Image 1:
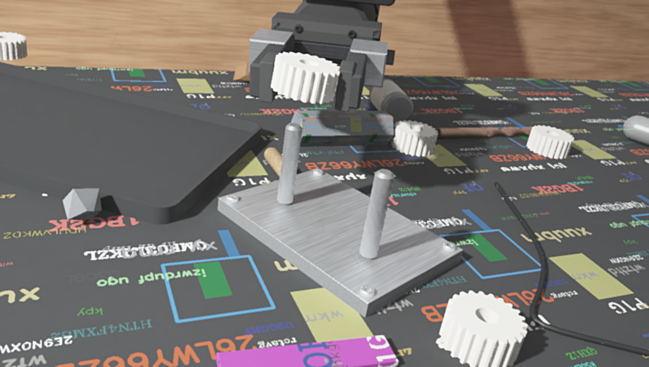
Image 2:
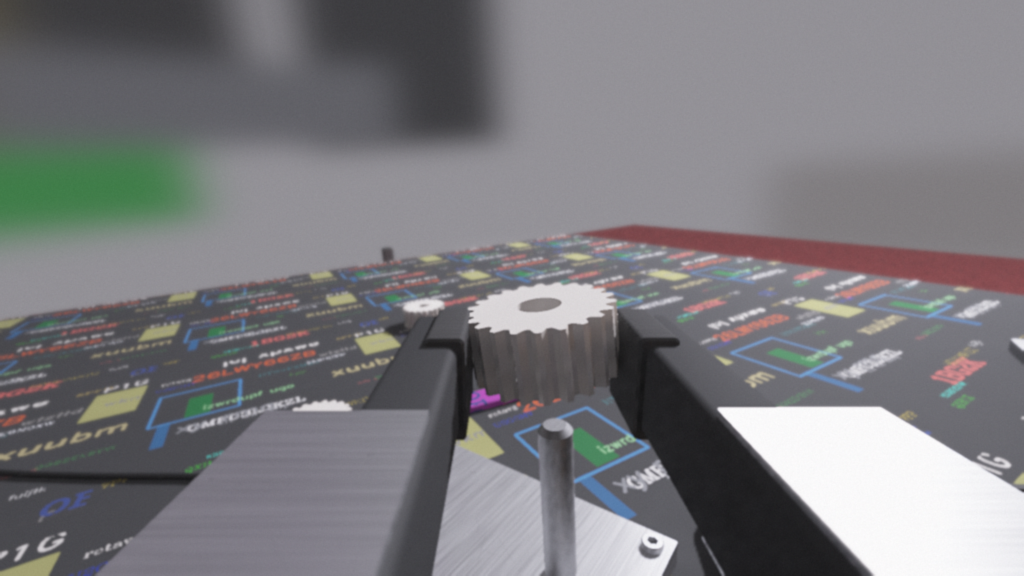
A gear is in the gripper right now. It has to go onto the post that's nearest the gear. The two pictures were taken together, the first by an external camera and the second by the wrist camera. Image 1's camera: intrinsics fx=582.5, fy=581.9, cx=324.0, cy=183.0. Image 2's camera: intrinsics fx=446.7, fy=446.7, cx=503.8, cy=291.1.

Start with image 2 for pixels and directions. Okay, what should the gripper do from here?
Tilt the gear's rear end 3.9° to the right, pivoting on its leading end. Move the gear 1.4 mm to the right and 4.1 mm further from the camera. Then guide it straight on.
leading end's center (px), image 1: [303, 91]
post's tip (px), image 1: [294, 125]
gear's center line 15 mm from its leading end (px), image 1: [308, 63]
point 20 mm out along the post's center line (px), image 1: [299, 88]
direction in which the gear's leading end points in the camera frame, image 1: [-0.21, 0.88, 0.43]
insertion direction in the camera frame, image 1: [-0.14, 0.89, 0.44]
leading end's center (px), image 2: [546, 367]
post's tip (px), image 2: [554, 424]
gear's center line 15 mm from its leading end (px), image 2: [539, 307]
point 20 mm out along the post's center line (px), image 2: [551, 351]
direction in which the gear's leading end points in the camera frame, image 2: [0.13, 0.95, 0.27]
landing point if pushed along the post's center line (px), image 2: [549, 433]
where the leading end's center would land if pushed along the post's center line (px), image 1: [298, 123]
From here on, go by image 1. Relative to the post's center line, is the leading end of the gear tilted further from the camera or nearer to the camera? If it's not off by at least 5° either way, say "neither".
neither
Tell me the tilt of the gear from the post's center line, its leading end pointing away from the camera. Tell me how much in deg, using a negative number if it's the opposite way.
-0.7
